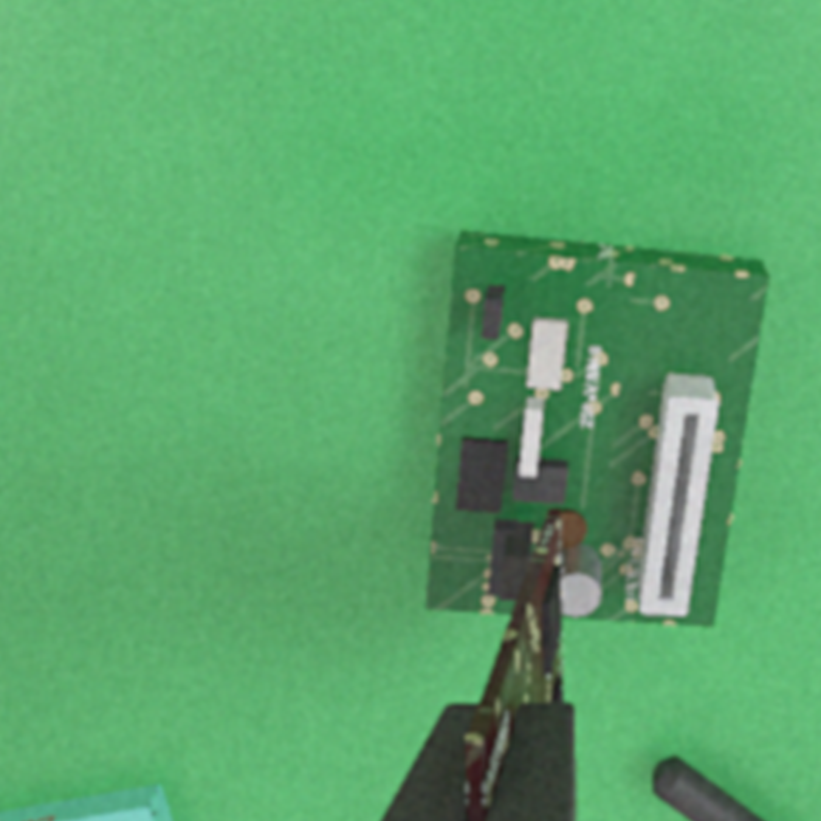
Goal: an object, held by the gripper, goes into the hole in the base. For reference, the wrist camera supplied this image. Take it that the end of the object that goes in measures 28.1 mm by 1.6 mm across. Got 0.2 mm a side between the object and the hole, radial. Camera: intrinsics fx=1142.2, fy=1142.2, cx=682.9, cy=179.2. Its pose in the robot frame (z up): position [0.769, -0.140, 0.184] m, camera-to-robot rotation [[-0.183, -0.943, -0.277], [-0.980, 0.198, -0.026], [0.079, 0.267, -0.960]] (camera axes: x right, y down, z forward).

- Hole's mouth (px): [678, 509]
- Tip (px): [556, 612]
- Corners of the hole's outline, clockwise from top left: [684, 413], [699, 414], [672, 600], [657, 599]
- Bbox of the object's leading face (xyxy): [549, 507, 564, 716]
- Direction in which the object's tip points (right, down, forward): [0.00, -0.03, 1.00]
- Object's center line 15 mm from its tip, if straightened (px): [553, 691]
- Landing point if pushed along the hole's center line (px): [557, 588]

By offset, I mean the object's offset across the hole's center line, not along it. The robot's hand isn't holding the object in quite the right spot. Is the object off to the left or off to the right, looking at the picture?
It's off to the left.

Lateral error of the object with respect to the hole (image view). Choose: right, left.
Left

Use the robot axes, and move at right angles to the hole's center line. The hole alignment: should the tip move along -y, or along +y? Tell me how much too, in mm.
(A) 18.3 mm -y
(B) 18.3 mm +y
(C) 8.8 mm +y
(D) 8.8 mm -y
A

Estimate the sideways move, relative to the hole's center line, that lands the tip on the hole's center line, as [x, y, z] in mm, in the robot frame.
[8.3, -18.3, 0.0]

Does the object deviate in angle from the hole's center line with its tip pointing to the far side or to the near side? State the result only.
Far side

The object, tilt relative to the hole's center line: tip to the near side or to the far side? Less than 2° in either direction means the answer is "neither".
Far side

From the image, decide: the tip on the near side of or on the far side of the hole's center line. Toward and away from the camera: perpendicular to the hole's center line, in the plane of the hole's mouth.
Far side

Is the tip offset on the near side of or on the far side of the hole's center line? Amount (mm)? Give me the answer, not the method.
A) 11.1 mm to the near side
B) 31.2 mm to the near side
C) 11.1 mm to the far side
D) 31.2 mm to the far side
C

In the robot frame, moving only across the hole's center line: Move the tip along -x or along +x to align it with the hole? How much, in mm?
8.3 mm +x

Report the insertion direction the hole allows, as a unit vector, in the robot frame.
[0.00, 0.00, -1.00]

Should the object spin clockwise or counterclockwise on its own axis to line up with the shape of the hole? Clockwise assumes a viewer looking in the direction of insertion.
Clockwise
